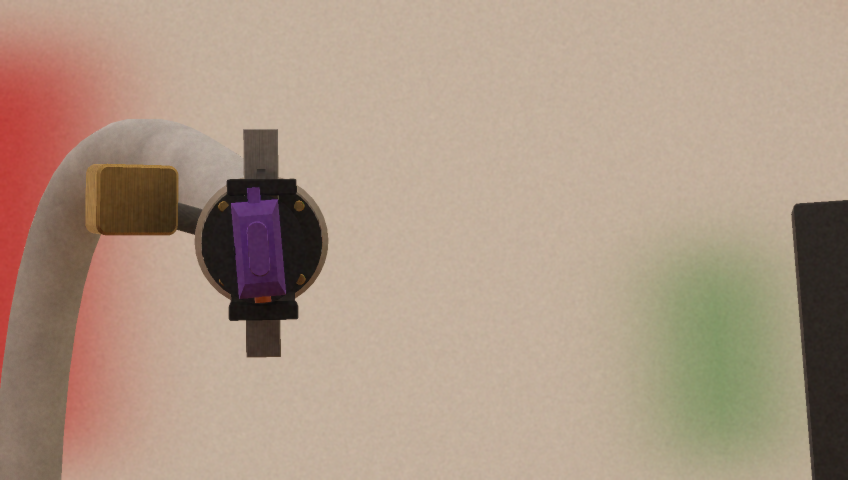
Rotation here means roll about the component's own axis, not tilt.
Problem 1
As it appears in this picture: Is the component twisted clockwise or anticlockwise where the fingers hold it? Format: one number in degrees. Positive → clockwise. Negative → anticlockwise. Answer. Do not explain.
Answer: -4
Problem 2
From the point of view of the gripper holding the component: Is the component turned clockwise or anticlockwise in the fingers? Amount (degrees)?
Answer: Clockwise, 4°
